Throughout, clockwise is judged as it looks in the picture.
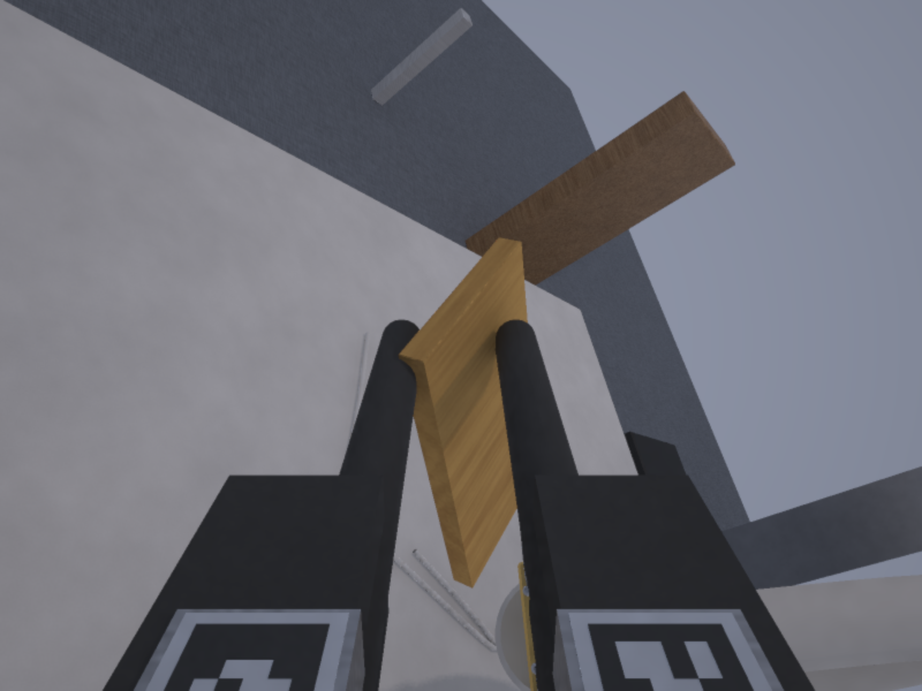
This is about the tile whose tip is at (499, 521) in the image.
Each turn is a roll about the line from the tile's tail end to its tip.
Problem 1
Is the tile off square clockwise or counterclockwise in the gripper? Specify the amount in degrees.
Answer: Clockwise, 29°
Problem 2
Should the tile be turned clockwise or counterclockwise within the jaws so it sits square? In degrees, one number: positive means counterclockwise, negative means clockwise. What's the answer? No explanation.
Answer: 29
